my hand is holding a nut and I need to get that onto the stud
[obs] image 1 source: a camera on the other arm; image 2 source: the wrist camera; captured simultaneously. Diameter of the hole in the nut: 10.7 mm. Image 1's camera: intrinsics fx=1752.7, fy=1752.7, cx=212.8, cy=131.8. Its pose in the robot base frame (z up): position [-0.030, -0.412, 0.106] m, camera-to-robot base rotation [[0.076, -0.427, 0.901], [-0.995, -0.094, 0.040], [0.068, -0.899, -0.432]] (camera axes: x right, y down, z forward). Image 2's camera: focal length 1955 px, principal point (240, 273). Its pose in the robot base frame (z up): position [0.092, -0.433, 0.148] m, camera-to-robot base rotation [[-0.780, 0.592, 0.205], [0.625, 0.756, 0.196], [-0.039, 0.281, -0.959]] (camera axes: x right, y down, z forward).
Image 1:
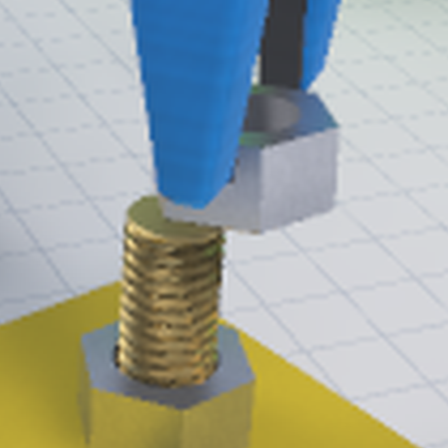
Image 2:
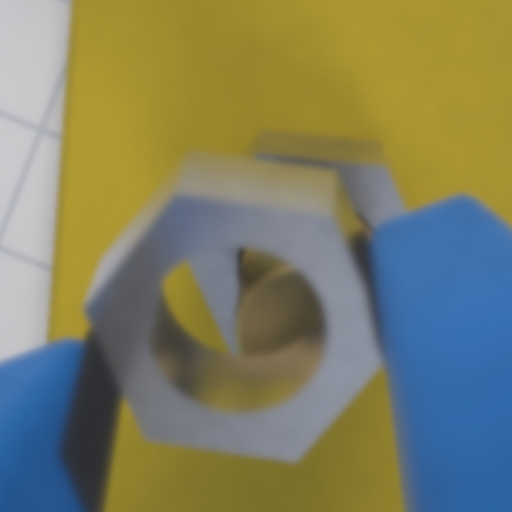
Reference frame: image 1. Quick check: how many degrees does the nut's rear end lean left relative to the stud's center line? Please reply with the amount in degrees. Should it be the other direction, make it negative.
3

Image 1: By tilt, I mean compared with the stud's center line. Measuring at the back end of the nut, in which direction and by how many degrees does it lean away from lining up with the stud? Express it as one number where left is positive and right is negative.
+3°

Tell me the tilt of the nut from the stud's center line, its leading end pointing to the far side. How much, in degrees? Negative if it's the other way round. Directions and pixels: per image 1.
-5

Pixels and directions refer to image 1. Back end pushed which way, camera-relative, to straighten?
Toward the camera.

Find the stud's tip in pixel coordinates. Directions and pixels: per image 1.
(176, 214)

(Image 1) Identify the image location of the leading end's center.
(241, 196)

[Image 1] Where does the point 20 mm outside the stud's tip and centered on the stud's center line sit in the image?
(189, 19)

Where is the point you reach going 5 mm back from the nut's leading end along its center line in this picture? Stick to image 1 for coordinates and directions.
(242, 147)

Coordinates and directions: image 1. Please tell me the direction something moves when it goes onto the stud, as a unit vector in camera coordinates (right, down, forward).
[-0.07, 0.90, 0.43]

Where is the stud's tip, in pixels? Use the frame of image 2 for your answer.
(308, 335)

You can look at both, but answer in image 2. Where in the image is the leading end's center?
(246, 278)

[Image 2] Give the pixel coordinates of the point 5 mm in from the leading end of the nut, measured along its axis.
(241, 308)

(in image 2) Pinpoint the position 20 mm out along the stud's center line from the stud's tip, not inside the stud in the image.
(306, 448)

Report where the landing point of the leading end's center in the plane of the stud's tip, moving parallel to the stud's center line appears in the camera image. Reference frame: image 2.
(247, 268)

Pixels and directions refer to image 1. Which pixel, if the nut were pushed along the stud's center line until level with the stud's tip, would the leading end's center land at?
(239, 218)
